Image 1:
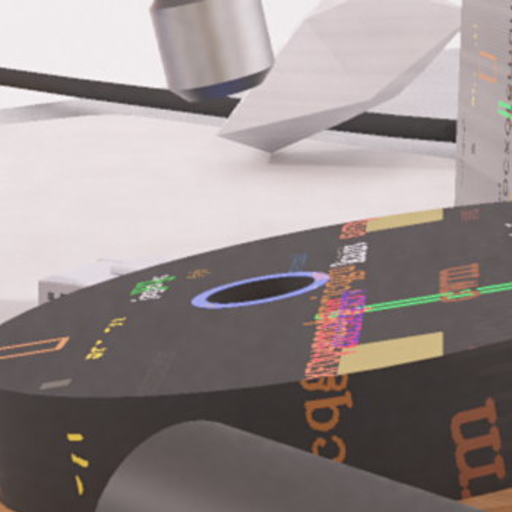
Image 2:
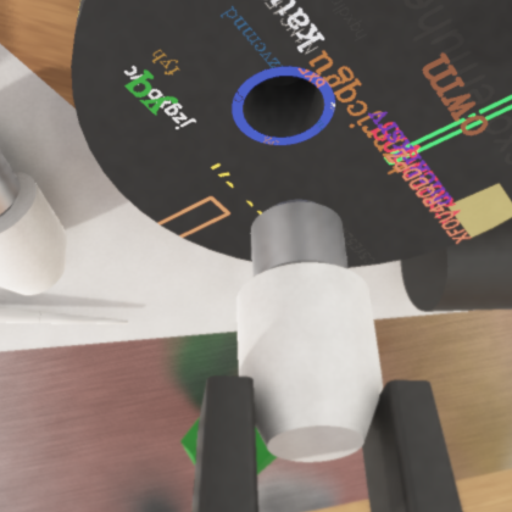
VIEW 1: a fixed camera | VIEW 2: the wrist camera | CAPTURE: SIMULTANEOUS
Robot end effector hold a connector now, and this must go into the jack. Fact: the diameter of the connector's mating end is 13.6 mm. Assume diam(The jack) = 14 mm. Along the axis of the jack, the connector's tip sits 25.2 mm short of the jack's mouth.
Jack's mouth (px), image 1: (260, 289)
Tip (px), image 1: (225, 91)
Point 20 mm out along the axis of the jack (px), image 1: (232, 133)
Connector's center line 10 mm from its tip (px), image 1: (206, 11)
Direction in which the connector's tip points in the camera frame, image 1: [0.24, 0.93, 0.27]
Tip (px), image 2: (295, 219)
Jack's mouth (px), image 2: (283, 107)
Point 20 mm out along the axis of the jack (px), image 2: (292, 193)
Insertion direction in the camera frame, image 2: [-0.04, -0.76, 0.65]
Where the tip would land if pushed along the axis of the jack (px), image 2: (283, 106)
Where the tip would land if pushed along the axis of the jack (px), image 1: (261, 289)
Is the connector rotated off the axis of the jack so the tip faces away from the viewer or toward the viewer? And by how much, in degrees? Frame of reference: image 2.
4° toward
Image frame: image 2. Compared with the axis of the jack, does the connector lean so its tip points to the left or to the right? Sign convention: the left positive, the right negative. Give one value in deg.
-1
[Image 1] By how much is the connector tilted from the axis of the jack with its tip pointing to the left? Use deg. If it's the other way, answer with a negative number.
-3
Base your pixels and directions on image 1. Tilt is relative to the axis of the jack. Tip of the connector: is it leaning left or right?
Right.
